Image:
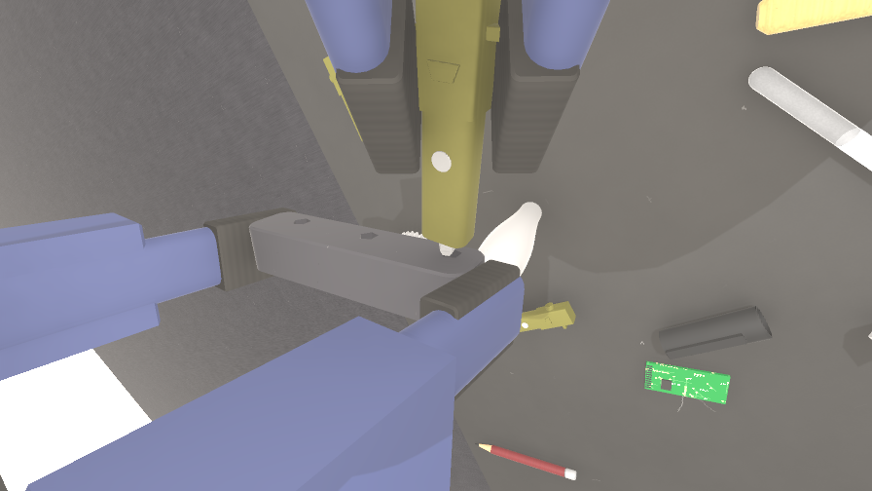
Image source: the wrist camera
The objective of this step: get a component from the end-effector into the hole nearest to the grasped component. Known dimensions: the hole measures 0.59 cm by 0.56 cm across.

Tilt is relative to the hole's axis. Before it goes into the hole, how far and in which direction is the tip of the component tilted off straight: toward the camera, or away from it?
15° away from the camera
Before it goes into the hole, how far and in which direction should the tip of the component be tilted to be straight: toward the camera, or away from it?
15° toward the camera
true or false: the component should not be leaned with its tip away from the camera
true
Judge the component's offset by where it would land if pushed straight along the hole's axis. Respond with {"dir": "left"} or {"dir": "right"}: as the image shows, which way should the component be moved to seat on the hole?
{"dir": "right"}
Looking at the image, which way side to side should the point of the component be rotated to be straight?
Right
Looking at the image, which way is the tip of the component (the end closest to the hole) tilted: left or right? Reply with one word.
left
